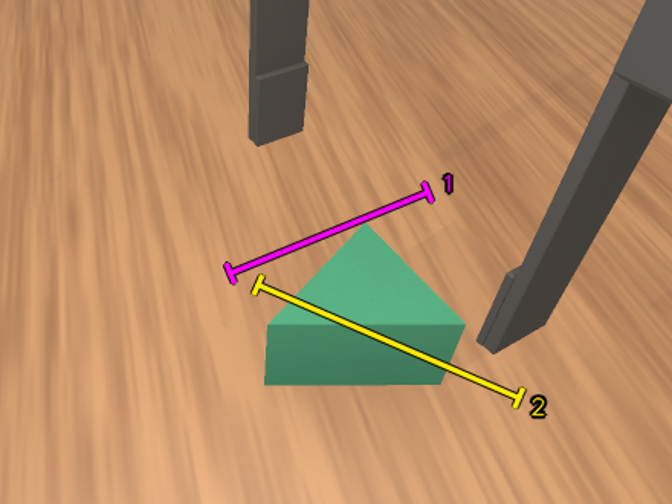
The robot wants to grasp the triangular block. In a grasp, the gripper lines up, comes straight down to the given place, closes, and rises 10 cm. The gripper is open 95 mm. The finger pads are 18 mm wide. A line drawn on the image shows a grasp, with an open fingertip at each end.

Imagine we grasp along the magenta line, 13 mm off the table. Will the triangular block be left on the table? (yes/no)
yes
